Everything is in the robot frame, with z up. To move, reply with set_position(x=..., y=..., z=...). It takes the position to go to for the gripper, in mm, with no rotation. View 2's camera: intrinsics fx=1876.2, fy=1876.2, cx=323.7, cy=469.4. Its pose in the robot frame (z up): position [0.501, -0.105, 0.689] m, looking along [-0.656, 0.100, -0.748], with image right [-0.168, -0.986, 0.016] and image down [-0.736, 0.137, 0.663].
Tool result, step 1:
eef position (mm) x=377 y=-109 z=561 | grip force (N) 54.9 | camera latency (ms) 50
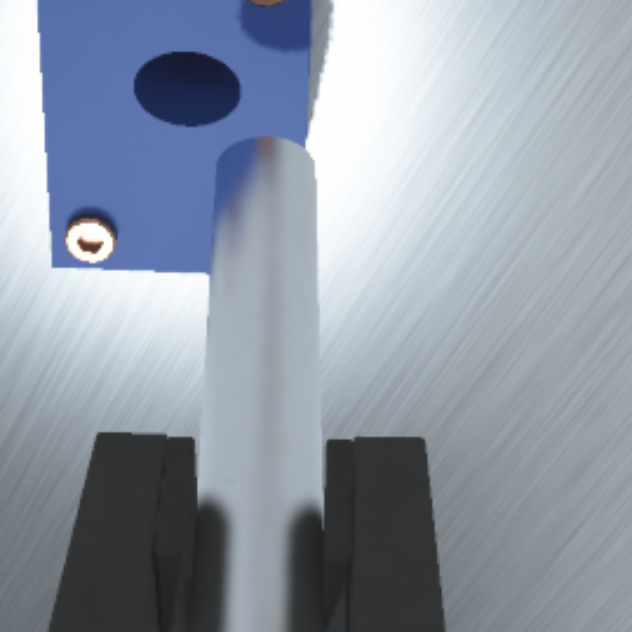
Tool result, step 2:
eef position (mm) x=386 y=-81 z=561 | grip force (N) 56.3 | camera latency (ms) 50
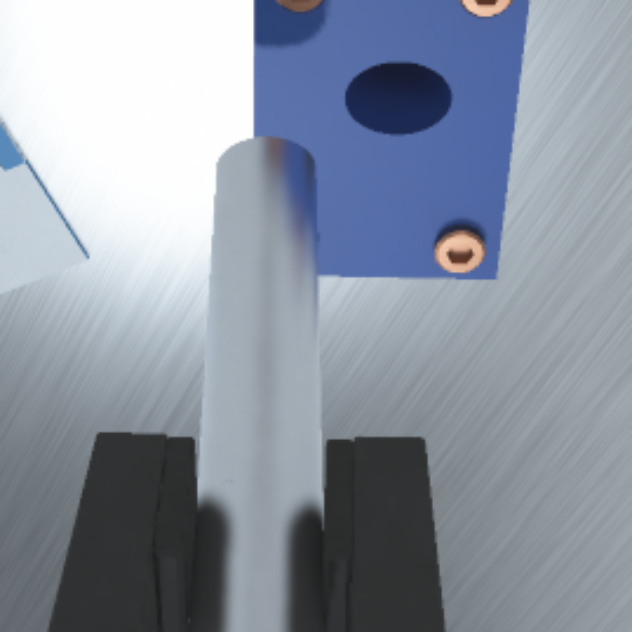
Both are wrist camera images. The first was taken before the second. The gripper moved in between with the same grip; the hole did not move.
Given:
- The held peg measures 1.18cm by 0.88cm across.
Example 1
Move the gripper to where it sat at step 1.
set_position(x=377, y=-109, z=561)
